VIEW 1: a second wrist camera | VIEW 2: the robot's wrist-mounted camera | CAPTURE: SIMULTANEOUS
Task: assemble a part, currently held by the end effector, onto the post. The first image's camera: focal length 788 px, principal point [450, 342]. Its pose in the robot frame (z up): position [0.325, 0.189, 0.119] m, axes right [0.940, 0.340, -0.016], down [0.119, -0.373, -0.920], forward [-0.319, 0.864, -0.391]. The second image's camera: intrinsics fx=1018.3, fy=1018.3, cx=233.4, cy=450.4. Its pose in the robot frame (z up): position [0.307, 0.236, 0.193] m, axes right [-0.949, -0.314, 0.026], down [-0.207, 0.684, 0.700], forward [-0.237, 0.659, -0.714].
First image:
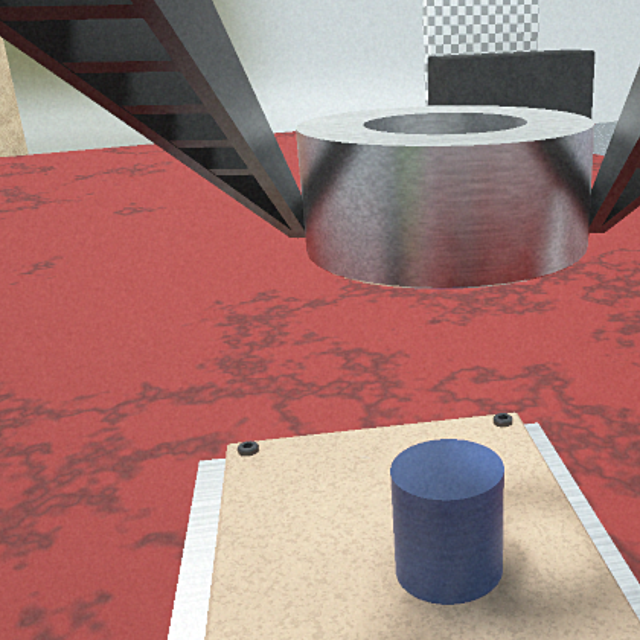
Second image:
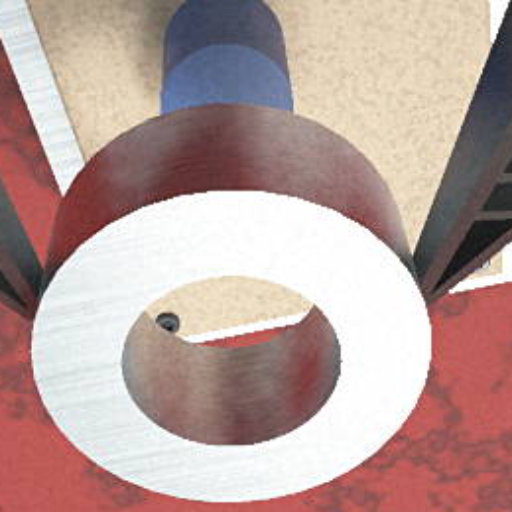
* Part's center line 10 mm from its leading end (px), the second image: [230, 317]
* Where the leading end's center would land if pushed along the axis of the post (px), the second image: [222, 118]
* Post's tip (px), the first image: [447, 467]
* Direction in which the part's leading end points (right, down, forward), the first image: [0.02, 0.92, 0.39]
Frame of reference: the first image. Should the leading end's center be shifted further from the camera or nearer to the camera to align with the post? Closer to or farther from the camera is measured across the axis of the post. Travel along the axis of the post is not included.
Nearer
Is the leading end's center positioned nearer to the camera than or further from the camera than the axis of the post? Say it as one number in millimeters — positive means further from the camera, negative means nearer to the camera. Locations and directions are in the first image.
1
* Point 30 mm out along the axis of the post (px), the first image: [444, 313]
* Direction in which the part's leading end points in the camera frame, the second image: [-0.03, -0.70, 0.71]
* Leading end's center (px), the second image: [228, 270]
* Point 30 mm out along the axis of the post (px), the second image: [231, 212]
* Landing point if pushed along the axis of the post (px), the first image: [451, 463]
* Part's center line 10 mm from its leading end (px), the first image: [446, 183]
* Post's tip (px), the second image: [227, 110]
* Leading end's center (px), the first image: [447, 244]
